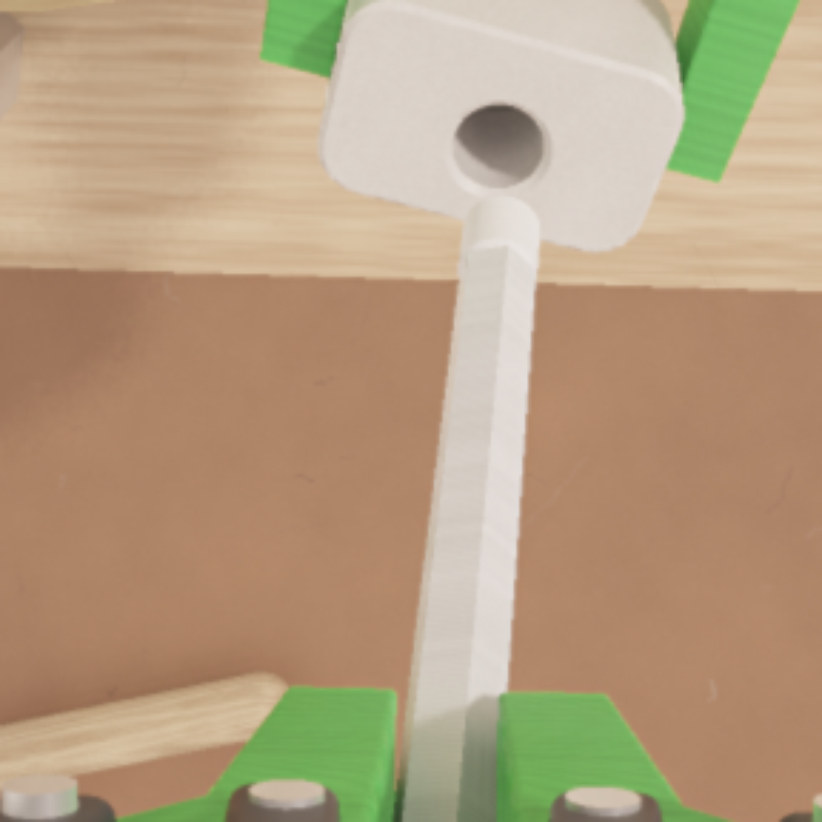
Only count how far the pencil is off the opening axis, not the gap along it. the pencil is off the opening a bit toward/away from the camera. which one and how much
toward, 1.7 mm
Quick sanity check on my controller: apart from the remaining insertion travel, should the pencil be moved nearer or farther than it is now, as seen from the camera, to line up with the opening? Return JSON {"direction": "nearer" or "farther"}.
{"direction": "farther"}
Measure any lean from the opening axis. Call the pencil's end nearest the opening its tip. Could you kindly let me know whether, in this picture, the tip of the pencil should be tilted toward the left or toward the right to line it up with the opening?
The tip should be tilted toward the left.
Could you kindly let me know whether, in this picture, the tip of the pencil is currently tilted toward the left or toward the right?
The tip is tilted toward the right.
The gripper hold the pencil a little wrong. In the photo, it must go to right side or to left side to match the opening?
Left side
